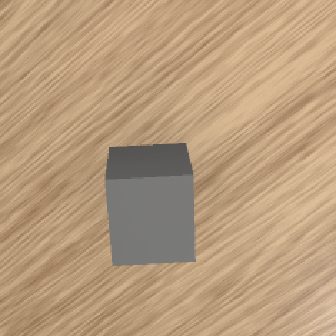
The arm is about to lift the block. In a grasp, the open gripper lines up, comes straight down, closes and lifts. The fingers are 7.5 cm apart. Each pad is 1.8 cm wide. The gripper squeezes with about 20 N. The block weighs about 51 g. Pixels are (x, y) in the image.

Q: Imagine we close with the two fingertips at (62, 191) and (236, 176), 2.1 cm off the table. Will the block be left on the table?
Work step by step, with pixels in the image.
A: Way in: clear.
The fingers overlap it by 2.2 cm from their tips.
Width at the pads: 3.4 cm
Once gripped, the pads press on it head-on.
Weight: about 51 g
Center of mass: (150, 202), 0.8 cm horizontally from the middle of where it's gripped
The pads can hold that.
Answer: No
